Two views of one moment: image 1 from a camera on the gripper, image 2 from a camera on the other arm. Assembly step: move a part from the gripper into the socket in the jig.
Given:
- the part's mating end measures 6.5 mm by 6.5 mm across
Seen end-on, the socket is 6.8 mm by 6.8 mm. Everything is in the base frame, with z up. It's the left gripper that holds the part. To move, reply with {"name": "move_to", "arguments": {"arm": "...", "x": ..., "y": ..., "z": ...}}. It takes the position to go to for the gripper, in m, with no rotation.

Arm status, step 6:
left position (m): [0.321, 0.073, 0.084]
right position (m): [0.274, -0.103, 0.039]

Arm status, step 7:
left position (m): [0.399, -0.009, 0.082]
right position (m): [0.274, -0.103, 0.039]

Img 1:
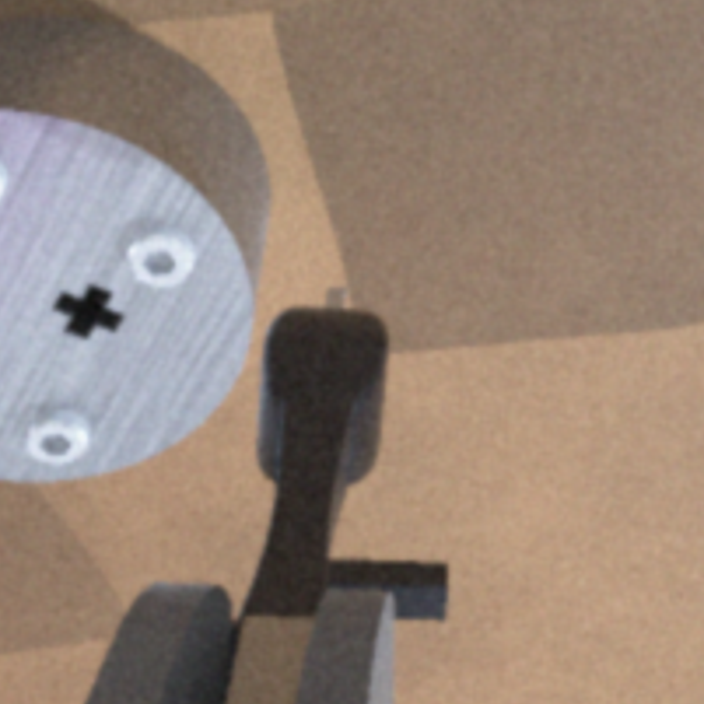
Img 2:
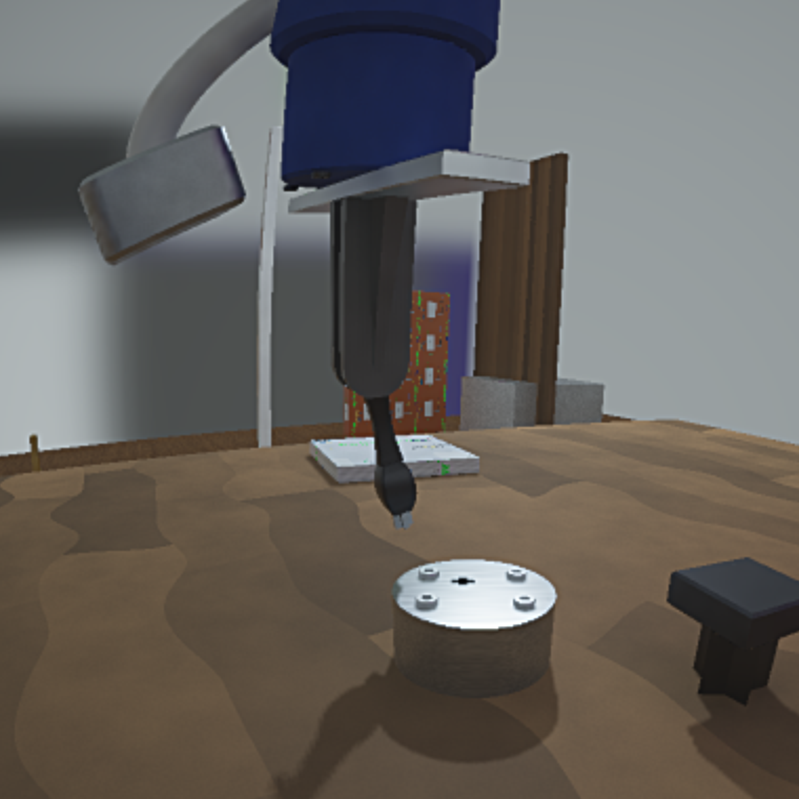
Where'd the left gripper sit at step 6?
[0.321, 0.073, 0.084]
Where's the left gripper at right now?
[0.399, -0.009, 0.082]
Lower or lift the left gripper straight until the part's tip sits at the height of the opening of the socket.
{"name": "move_to", "arguments": {"arm": "left", "x": 0.399, "y": -0.009, "z": 0.070}}
